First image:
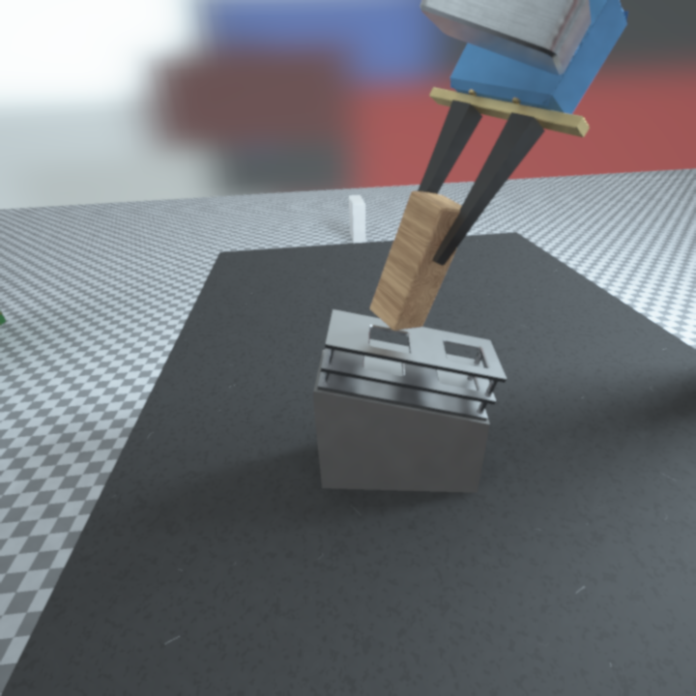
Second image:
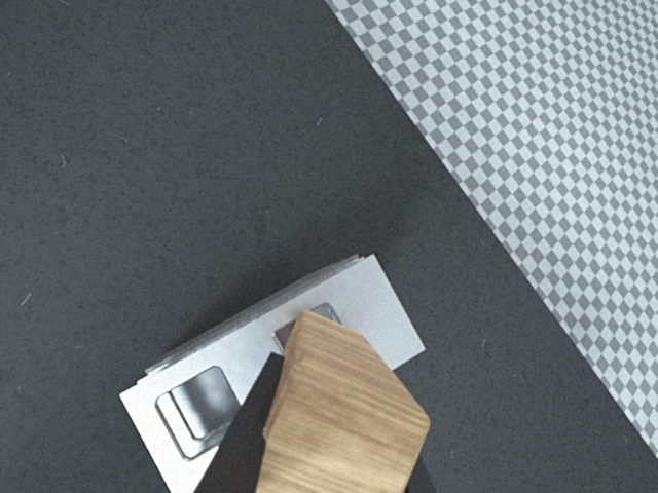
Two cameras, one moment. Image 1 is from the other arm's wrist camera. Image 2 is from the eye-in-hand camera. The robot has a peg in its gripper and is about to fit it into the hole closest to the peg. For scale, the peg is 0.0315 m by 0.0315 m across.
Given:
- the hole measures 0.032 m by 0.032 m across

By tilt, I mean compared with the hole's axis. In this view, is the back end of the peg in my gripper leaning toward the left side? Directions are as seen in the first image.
No
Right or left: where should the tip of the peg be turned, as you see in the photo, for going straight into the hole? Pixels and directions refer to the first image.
right
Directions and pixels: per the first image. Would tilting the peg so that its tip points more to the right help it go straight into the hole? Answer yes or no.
yes
